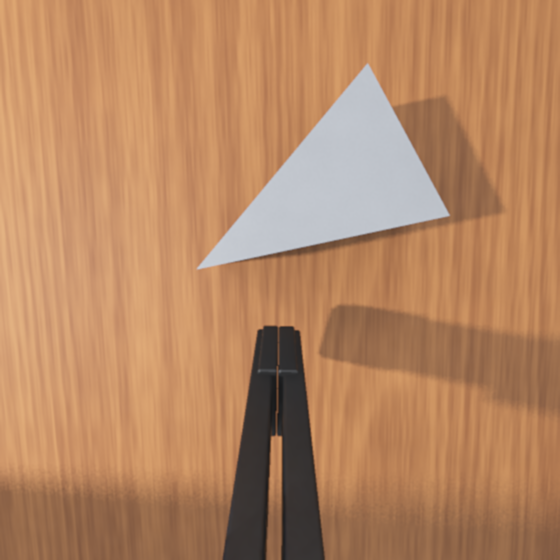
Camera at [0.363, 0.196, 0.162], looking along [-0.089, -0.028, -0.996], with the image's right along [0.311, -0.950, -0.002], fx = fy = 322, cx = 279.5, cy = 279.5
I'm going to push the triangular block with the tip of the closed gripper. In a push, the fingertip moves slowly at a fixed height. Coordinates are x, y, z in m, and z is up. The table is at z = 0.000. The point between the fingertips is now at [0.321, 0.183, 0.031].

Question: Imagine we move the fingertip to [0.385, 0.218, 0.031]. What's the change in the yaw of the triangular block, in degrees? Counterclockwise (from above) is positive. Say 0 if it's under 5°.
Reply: -48

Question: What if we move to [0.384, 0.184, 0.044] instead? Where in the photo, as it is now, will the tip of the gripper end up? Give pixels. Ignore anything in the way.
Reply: [330, 205]

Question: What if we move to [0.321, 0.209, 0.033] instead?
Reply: [217, 336]

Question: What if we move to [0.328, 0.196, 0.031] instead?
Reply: [252, 329]

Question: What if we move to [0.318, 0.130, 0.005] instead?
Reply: [377, 375]

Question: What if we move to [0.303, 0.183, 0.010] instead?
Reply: [266, 374]

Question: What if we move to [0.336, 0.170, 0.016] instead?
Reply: [315, 322]
